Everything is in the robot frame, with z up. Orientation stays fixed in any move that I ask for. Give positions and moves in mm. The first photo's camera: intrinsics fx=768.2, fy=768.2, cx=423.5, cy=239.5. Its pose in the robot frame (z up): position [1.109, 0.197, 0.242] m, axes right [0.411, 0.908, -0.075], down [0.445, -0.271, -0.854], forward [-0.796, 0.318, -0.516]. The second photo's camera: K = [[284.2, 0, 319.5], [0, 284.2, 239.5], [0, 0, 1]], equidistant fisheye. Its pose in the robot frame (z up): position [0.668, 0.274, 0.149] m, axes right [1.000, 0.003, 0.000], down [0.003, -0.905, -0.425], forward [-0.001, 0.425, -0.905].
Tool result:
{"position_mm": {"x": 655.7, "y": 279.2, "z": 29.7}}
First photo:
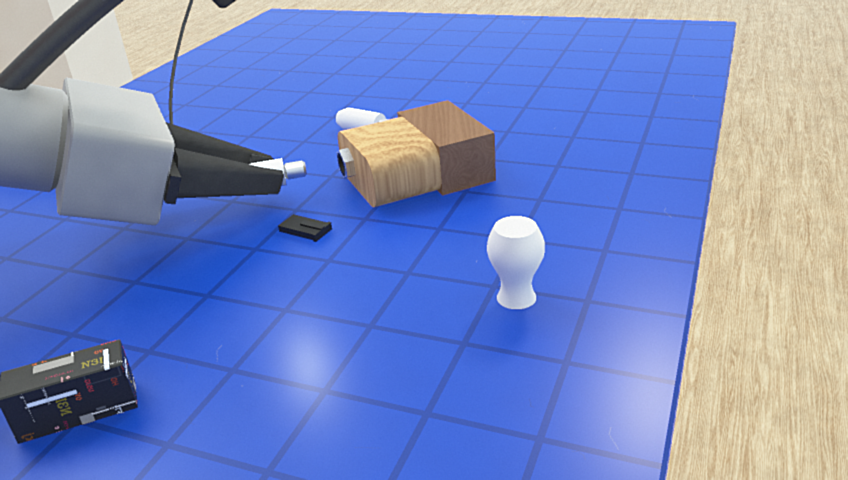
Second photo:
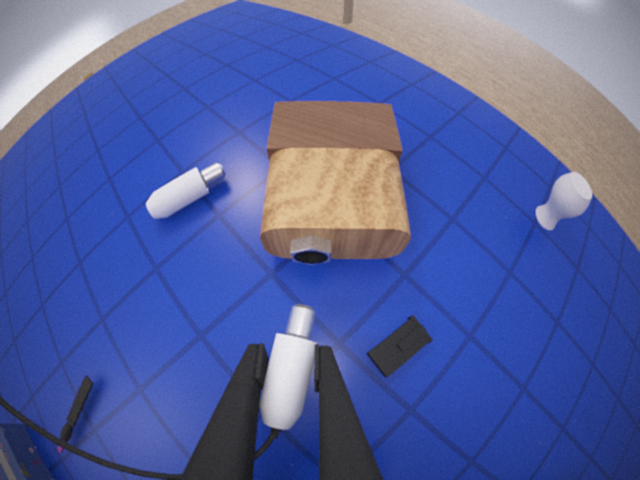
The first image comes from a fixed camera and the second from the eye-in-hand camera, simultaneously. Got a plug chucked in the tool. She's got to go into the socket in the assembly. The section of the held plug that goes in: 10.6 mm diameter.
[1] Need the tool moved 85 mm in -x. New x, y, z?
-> {"x": 570.7, "y": 279.2, "z": 29.7}
